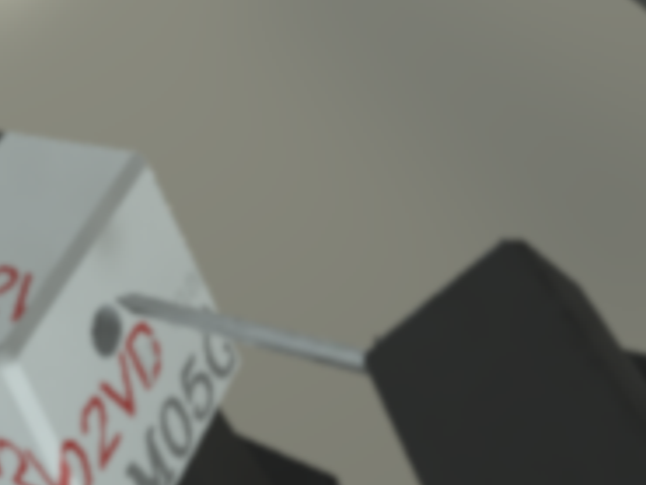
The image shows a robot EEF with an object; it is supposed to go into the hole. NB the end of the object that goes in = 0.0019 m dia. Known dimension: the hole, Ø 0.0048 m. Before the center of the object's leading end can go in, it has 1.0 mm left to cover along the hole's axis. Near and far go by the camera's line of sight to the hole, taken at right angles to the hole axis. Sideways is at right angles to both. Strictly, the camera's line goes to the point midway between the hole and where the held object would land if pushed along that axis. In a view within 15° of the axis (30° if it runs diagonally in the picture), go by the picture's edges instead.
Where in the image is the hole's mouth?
(106, 330)
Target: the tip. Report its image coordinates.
(115, 298)
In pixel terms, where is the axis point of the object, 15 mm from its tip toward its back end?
(225, 326)
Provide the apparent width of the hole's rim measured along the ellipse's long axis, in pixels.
55
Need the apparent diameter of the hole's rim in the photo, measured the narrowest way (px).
30
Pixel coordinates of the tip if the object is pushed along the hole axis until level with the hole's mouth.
(107, 296)
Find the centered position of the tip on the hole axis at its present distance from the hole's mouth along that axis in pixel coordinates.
(114, 332)
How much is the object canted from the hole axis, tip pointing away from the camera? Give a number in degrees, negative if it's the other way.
+11.1
